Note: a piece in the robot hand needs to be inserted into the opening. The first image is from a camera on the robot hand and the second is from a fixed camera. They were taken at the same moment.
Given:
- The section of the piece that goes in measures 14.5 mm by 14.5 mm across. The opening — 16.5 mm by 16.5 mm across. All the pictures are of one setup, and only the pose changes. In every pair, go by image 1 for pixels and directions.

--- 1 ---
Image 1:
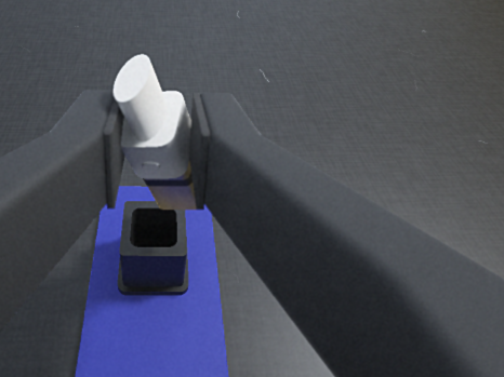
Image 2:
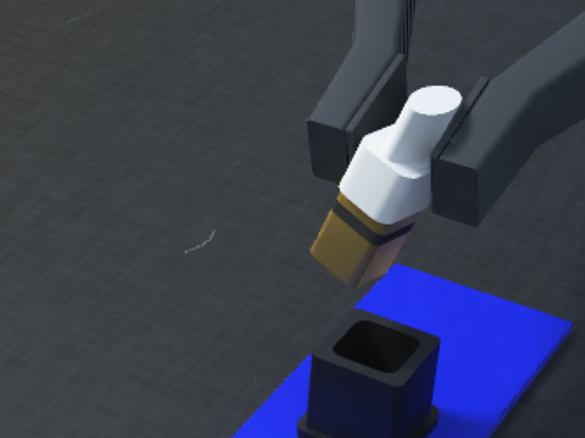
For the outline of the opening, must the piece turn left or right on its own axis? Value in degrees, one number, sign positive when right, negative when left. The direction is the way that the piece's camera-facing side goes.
12
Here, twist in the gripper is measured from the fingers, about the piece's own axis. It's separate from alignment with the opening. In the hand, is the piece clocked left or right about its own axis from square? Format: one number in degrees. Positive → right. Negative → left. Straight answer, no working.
-12

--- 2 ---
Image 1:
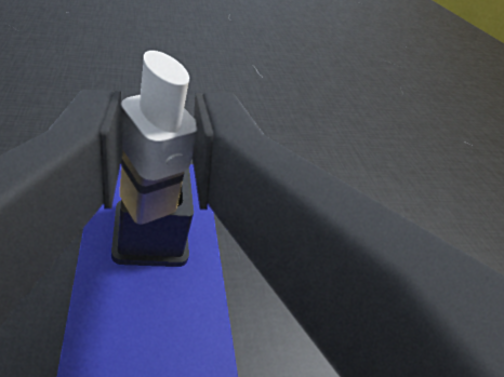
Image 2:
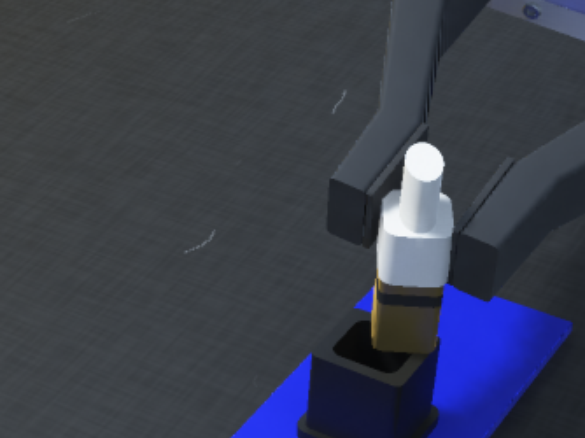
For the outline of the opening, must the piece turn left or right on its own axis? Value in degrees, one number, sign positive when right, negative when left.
-28
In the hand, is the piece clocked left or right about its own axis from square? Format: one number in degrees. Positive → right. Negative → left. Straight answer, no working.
29
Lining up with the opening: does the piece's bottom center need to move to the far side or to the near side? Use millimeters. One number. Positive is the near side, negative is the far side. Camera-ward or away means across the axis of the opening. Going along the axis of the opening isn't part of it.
-7.6

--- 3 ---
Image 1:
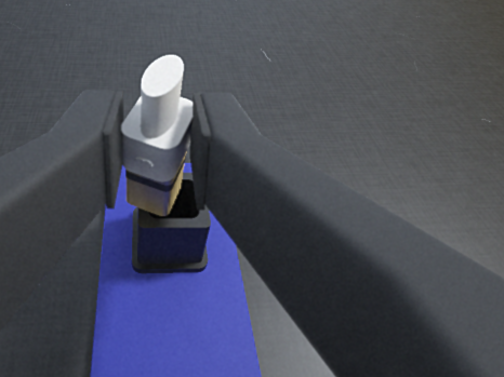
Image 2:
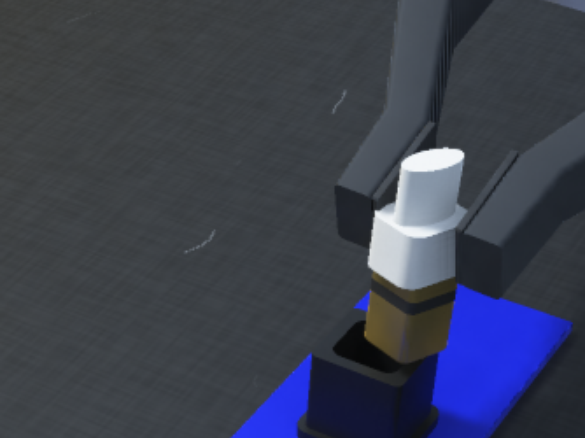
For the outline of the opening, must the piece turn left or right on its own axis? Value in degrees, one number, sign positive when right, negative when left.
23
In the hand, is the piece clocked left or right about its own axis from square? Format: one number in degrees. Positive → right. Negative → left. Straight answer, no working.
-21
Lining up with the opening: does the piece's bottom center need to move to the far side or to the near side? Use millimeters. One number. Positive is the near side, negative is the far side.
-1.5

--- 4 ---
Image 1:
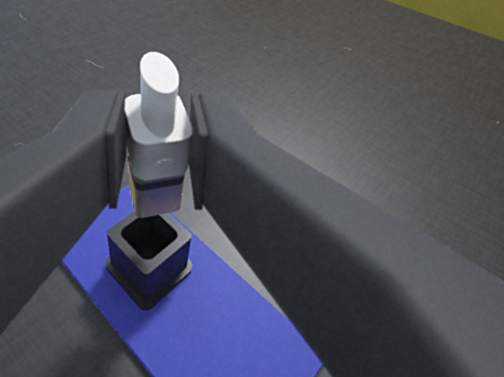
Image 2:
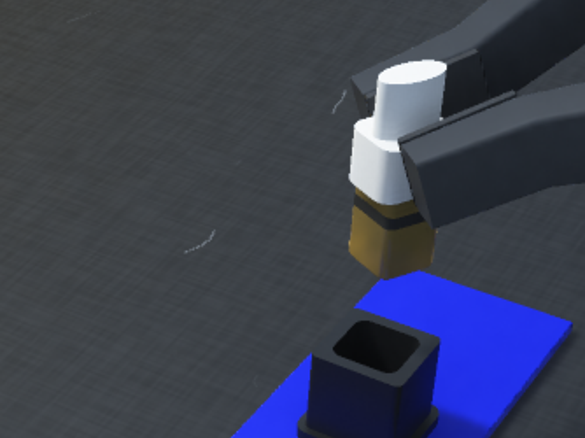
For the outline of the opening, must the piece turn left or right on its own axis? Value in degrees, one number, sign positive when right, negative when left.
29
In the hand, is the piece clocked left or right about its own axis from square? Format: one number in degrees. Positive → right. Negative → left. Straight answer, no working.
14
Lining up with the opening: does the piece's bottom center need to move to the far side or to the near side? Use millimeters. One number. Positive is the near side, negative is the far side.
-1.6
